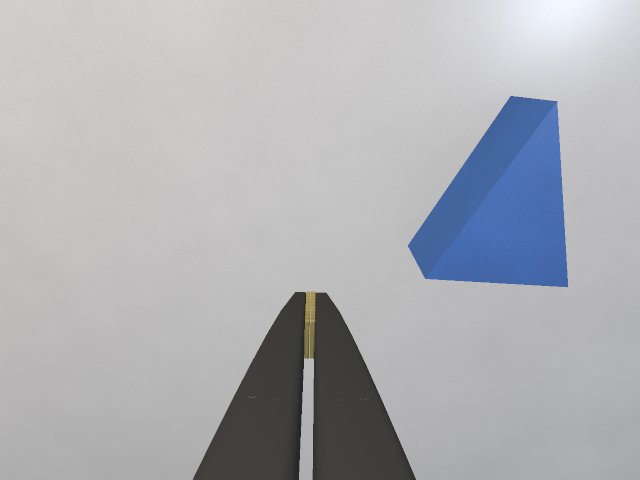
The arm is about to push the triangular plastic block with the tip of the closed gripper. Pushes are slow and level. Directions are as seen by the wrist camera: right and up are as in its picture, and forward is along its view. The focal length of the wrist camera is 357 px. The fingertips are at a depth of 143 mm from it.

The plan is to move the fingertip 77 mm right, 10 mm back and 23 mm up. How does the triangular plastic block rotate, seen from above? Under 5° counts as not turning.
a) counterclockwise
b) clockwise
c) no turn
a
